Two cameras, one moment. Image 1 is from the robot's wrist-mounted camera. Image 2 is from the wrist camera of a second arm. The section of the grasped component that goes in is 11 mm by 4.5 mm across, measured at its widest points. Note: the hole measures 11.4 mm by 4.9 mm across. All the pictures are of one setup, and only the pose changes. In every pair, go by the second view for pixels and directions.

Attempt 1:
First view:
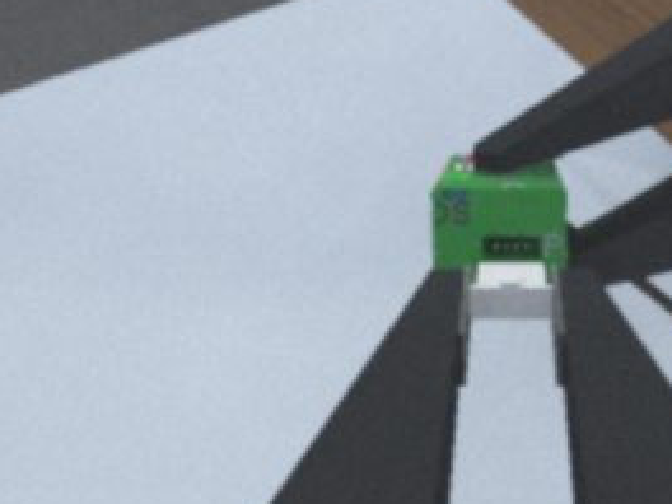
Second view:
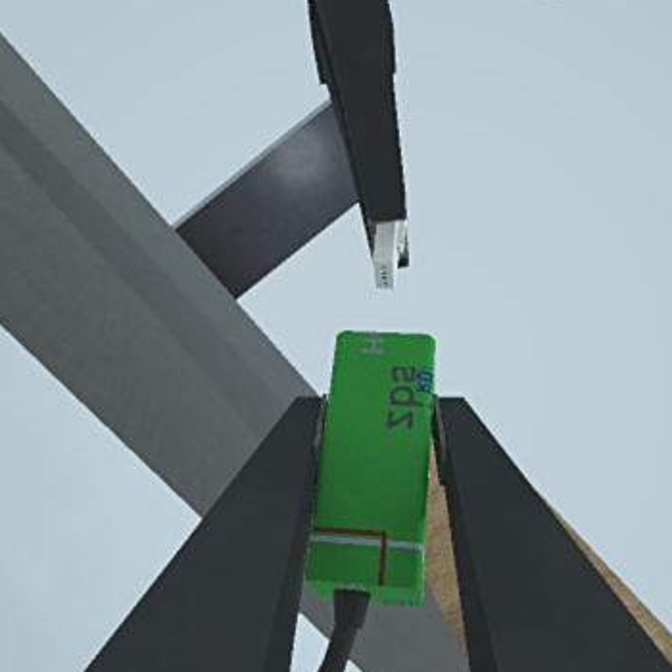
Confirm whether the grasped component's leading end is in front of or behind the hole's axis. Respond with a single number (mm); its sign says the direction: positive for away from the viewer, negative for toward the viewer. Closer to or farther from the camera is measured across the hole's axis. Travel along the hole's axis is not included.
0
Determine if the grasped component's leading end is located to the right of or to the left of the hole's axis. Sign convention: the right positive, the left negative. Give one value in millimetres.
0
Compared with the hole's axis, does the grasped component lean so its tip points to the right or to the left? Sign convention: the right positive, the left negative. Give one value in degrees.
0
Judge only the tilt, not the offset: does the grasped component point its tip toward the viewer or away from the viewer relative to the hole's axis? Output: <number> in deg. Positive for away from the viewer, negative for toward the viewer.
0
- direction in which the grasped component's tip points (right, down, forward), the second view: [-0.09, 0.91, -0.41]

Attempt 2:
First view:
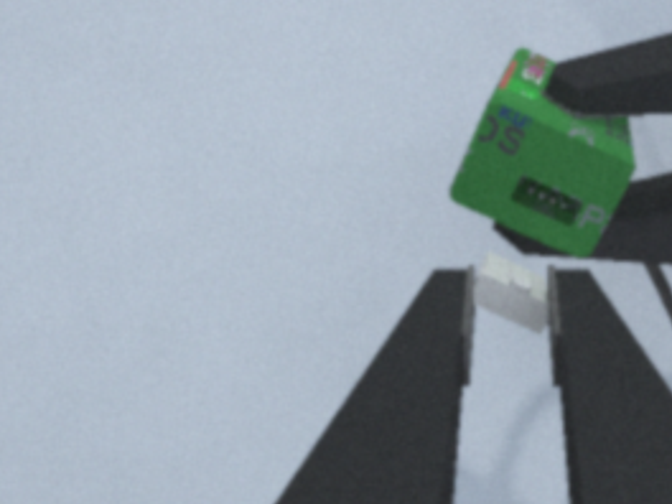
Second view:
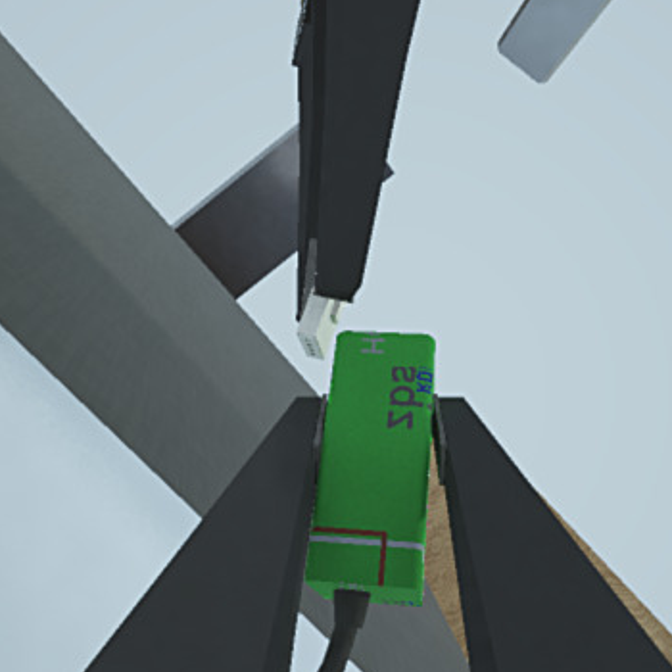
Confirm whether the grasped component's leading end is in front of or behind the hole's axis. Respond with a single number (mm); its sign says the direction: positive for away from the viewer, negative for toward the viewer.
3
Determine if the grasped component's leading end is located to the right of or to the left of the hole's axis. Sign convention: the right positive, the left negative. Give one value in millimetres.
-14
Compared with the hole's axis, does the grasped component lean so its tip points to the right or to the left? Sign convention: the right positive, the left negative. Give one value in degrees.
-10
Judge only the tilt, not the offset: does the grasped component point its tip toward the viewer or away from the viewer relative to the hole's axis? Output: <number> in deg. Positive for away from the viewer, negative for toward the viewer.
3
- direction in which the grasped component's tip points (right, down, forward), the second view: [-0.27, 0.89, -0.37]

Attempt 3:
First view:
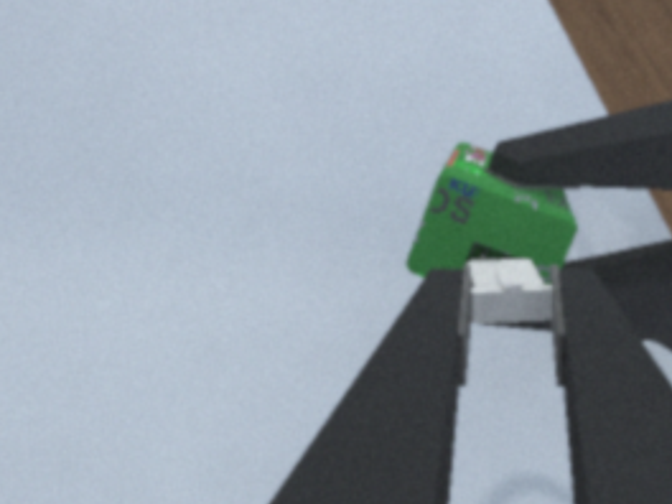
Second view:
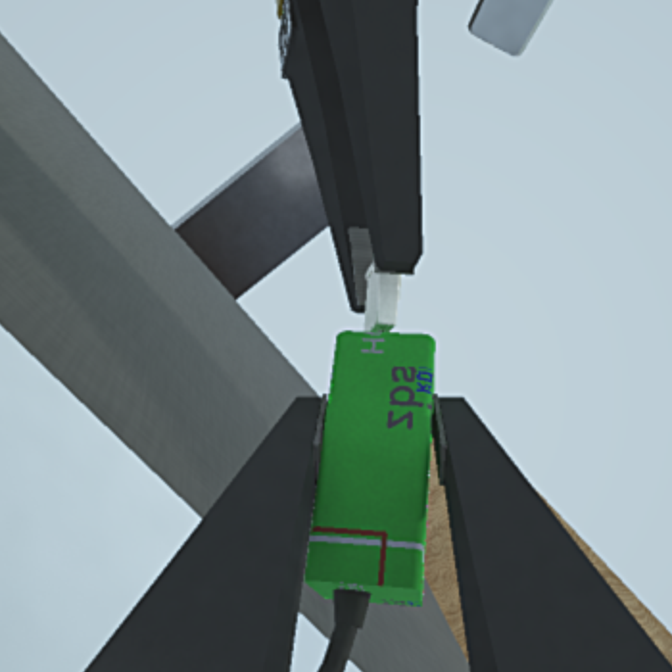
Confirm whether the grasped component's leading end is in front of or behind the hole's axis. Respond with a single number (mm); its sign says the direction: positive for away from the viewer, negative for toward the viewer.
0
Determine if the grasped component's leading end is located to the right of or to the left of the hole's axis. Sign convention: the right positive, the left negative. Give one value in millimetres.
0
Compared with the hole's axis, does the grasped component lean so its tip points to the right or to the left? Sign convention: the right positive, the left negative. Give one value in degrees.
1
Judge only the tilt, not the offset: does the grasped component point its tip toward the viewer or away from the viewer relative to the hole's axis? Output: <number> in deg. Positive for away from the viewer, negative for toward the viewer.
9
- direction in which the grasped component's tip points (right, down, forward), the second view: [-0.07, 0.96, -0.27]

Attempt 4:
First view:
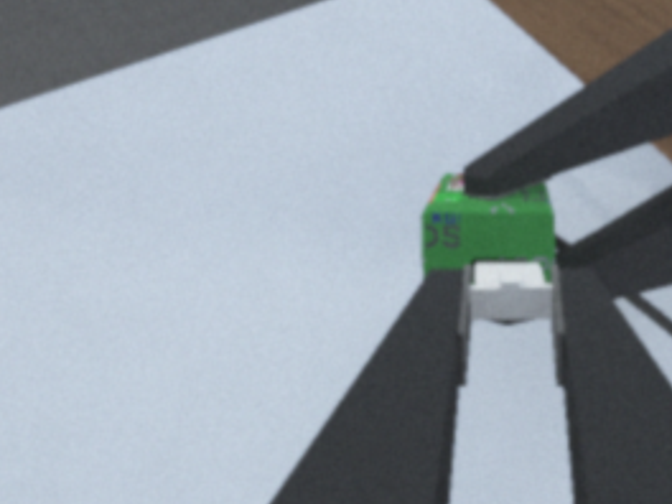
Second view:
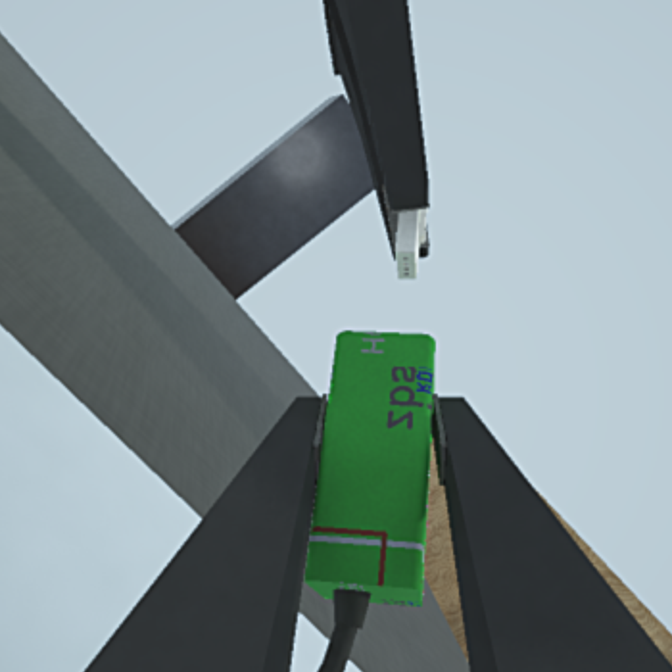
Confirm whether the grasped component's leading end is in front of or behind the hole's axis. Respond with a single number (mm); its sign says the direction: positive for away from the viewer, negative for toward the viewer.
-2
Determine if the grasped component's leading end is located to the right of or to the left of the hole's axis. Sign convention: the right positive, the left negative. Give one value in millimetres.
5
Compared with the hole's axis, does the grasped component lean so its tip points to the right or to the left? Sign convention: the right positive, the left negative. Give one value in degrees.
0
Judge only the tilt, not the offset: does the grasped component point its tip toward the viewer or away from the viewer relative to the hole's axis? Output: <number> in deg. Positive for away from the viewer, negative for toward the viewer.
2
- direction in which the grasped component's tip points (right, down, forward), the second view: [-0.08, 0.92, -0.38]
